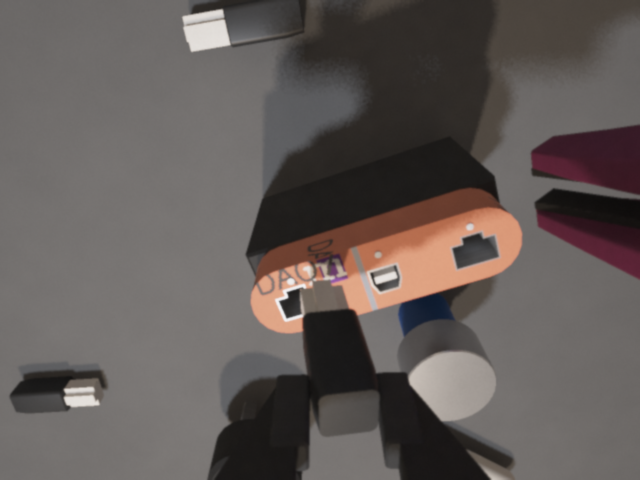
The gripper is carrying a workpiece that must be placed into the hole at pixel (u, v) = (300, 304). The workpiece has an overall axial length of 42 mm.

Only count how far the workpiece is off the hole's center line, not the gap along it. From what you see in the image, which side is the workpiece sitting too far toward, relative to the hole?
The right
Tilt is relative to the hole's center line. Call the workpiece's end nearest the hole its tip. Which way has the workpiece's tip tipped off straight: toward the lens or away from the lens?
Toward the lens, by 3.1°.
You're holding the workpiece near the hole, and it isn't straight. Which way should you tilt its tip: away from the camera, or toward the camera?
away
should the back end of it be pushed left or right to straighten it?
left
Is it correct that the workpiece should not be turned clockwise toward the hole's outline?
Yes
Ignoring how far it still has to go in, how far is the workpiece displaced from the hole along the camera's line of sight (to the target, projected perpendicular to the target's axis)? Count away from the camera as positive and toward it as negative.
-9 mm
